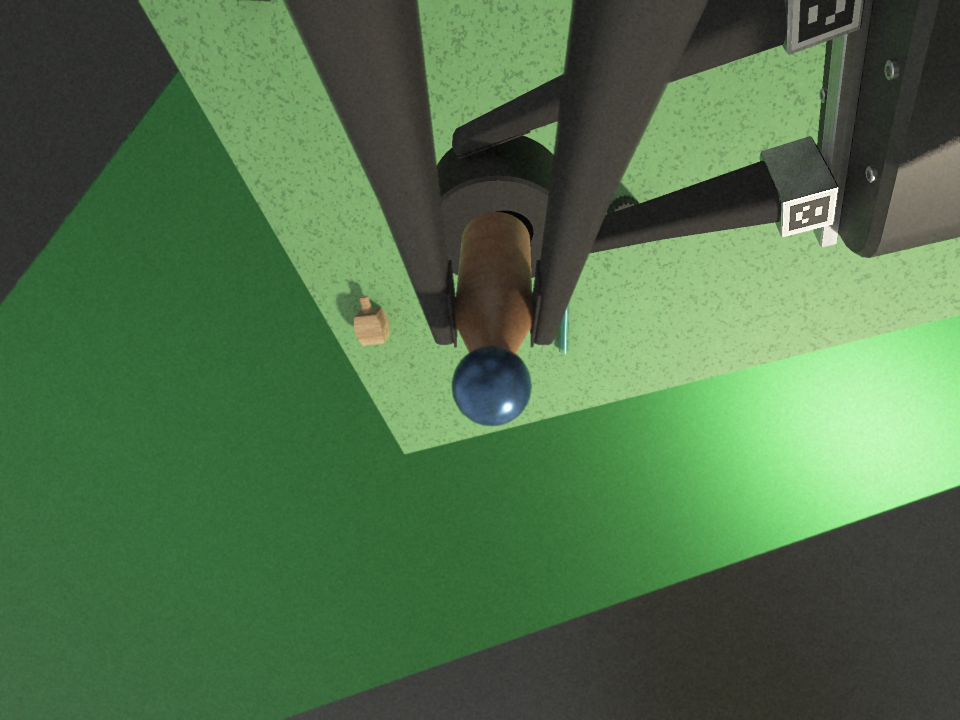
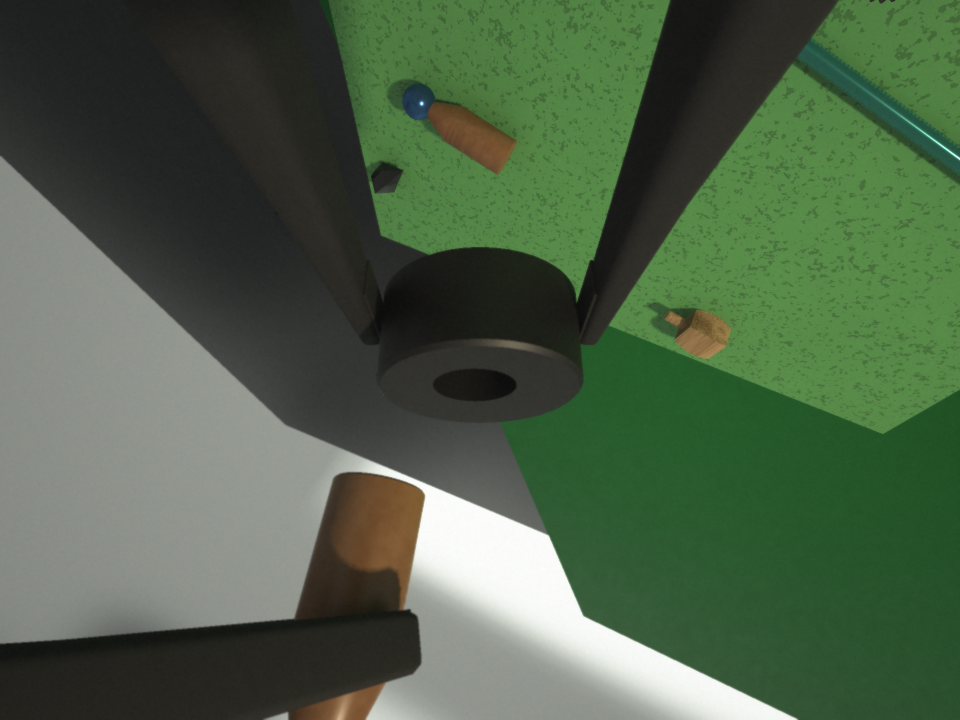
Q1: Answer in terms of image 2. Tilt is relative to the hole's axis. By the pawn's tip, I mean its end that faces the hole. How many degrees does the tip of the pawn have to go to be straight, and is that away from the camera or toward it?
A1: 2°, toward the camera

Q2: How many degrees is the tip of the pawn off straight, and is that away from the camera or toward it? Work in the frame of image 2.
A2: 2°, away from the camera

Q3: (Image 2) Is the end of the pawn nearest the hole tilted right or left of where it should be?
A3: right

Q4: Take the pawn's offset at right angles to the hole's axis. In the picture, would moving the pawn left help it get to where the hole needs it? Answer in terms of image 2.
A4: No

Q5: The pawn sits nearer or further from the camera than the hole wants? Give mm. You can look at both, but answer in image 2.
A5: Nearer, 3.4 mm.

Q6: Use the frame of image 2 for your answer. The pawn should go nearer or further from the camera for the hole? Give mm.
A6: Further, 3.4 mm.
